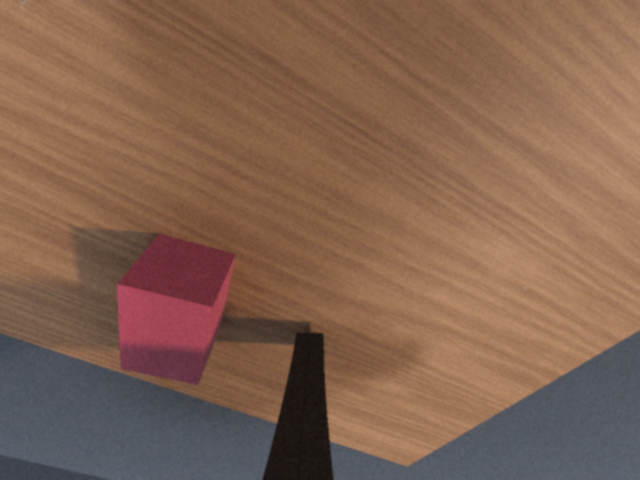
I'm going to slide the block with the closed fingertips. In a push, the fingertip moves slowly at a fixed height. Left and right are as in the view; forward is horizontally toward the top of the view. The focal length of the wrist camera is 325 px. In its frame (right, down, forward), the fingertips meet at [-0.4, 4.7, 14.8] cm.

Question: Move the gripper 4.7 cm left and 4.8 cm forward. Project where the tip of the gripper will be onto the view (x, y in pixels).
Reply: [185, 255]

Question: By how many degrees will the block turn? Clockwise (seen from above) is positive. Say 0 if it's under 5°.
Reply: -42
